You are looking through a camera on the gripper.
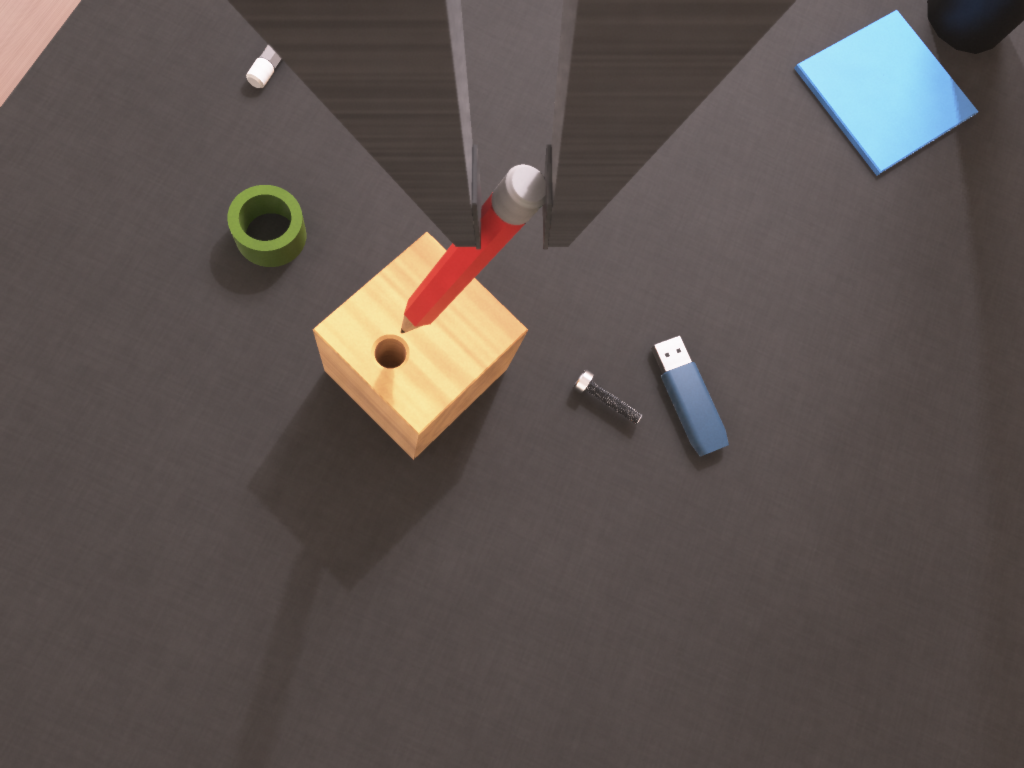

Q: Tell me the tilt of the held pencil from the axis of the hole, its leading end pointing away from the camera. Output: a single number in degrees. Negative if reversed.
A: -1

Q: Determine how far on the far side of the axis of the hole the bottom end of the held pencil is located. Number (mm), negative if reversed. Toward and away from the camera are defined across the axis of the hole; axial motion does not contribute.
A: 5.1

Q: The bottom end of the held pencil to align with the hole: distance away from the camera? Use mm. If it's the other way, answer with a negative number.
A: -5.1

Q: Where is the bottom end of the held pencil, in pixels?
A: (401, 332)

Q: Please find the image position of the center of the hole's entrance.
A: (390, 352)

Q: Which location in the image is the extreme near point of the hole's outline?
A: (389, 367)

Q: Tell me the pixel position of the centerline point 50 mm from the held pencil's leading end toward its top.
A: (452, 273)

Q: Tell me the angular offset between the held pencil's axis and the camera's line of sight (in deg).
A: 24 degrees

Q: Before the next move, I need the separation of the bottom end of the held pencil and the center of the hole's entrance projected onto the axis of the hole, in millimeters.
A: 5.8 mm

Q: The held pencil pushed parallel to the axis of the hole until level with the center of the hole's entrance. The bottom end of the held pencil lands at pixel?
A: (401, 337)

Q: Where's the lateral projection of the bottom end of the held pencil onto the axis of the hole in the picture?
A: (390, 347)

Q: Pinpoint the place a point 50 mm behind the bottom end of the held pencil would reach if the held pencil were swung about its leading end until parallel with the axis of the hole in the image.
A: (405, 270)
